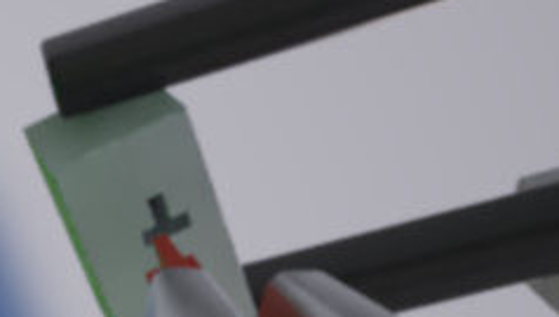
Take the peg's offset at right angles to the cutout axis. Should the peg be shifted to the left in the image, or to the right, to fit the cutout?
It should be shifted to the right.
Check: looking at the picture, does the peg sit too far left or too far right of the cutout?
Too far left
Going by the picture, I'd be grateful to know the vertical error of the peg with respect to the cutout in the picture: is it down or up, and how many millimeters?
Down, 3.3 mm
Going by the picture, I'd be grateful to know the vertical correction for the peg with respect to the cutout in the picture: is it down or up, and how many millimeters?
Up, 3.3 mm
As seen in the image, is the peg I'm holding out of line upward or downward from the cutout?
downward
